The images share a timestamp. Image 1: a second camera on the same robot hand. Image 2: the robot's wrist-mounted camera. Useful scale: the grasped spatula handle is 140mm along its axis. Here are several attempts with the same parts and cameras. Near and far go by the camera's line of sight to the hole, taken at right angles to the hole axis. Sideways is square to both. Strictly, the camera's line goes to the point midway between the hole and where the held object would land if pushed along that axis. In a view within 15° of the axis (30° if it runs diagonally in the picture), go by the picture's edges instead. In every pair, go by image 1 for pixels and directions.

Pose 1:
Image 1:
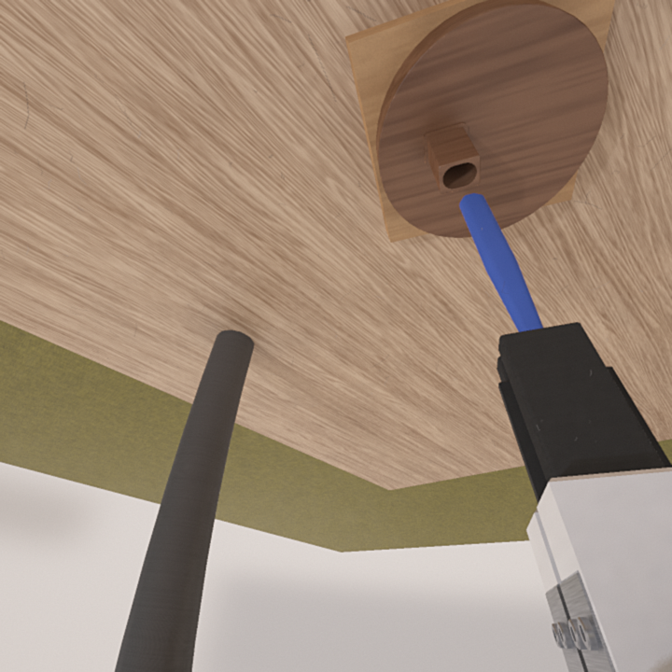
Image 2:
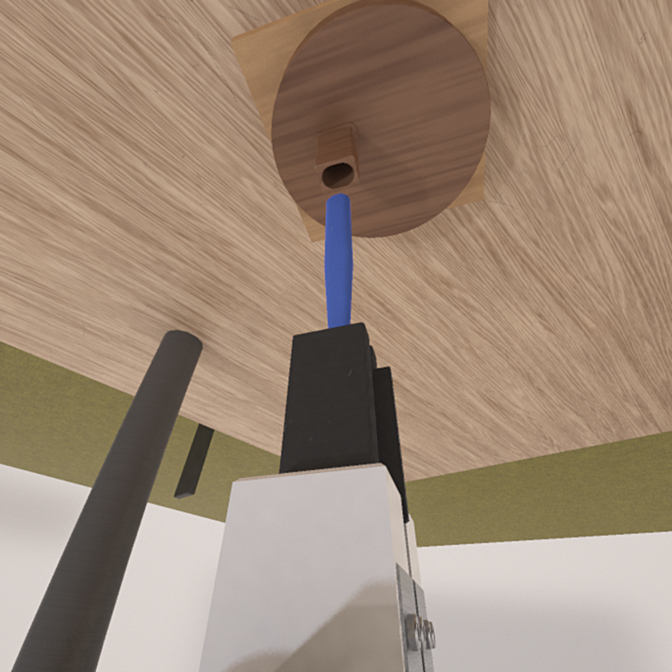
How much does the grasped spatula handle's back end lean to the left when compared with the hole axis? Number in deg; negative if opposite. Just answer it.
0
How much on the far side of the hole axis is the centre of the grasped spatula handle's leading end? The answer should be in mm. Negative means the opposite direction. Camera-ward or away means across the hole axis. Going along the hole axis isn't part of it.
0.0
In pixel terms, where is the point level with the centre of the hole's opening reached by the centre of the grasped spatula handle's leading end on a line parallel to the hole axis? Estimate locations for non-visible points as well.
(459, 176)
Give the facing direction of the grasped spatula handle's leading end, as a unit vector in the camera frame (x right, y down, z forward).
[0.00, -0.76, 0.65]
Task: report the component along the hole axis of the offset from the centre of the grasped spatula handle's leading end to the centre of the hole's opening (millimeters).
21.7

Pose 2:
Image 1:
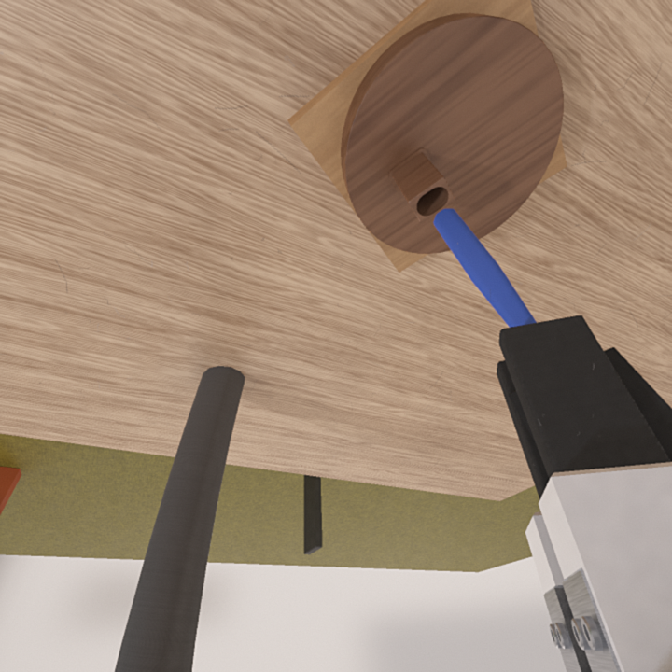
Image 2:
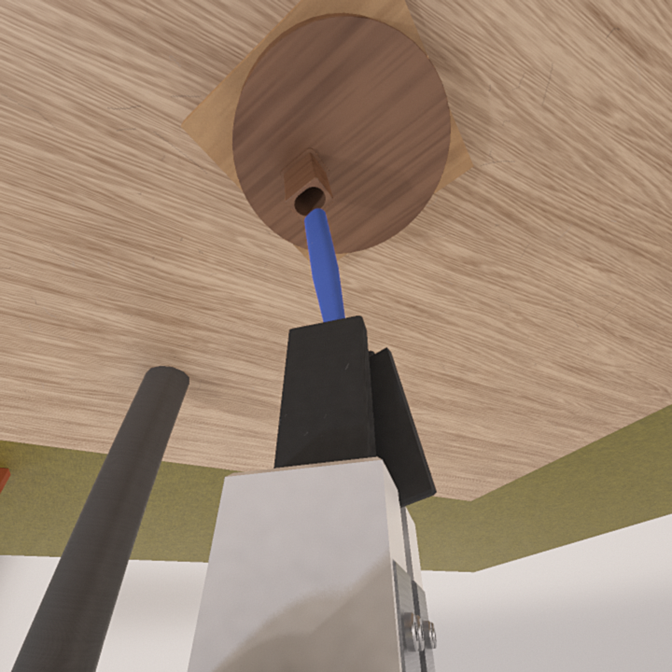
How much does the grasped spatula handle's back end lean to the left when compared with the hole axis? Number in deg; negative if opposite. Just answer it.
0
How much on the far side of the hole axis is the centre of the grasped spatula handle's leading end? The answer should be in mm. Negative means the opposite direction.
1.7
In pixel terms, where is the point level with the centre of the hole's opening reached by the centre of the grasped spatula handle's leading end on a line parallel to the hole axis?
(434, 203)
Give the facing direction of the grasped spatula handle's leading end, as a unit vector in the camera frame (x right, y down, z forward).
[-0.13, -0.69, 0.71]
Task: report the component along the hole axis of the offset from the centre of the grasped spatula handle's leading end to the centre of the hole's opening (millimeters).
11.6

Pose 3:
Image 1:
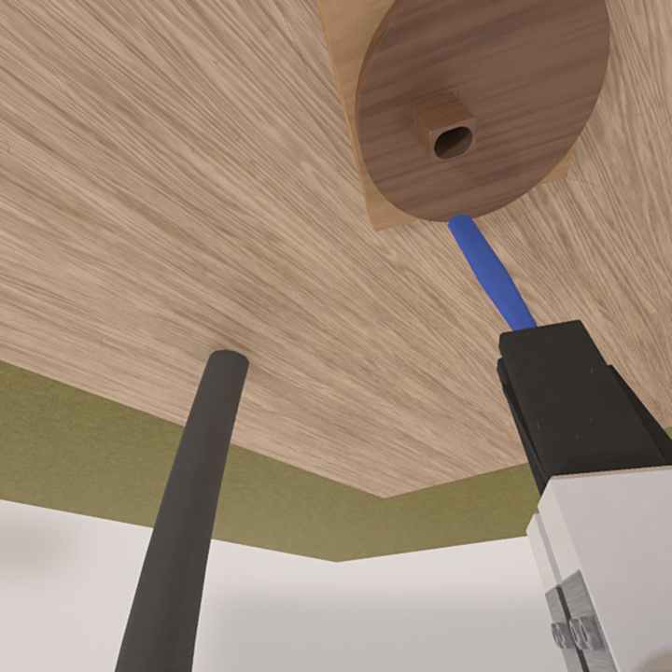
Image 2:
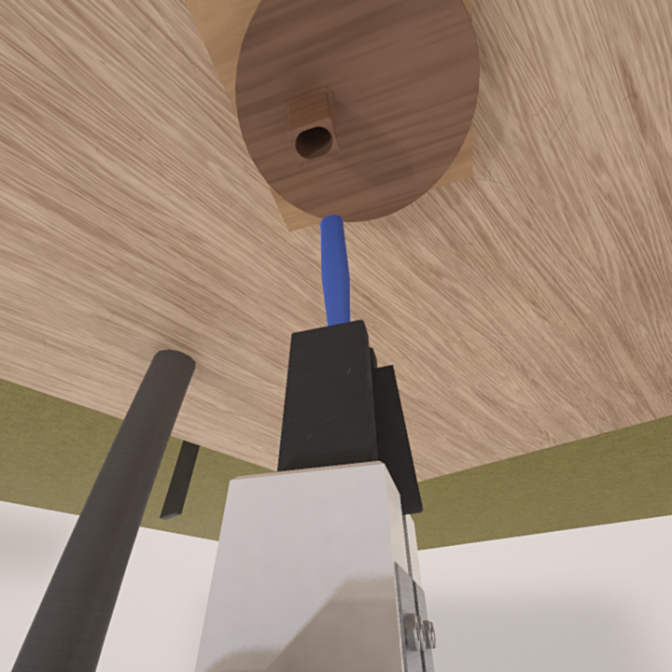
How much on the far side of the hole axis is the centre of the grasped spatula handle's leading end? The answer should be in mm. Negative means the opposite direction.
28.5
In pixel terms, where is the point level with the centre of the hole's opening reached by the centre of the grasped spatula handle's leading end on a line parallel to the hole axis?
(451, 208)
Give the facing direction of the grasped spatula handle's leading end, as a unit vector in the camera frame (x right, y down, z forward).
[-0.04, -0.69, 0.72]
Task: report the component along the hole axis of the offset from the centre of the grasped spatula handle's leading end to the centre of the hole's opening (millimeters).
10.3

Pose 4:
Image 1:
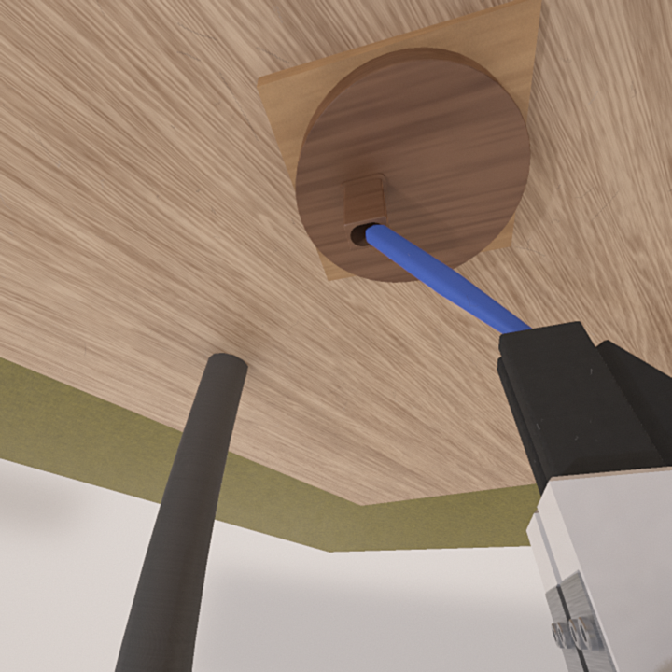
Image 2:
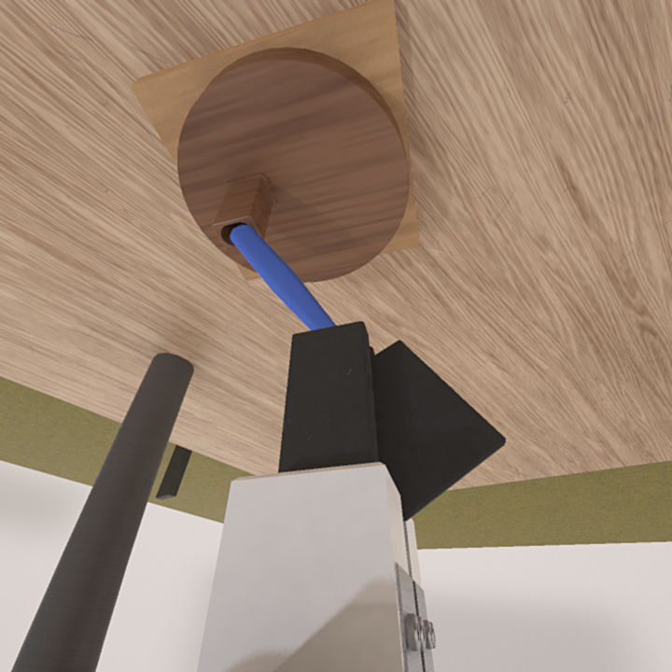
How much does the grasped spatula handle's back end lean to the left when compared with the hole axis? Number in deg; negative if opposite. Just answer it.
-33
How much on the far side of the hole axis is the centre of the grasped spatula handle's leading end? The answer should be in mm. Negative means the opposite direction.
-3.4
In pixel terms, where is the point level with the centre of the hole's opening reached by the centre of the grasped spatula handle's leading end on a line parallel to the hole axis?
(371, 228)
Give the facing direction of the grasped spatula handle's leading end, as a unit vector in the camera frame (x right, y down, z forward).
[-0.52, -0.58, 0.63]
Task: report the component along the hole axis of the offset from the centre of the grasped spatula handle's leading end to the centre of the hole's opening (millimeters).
2.0
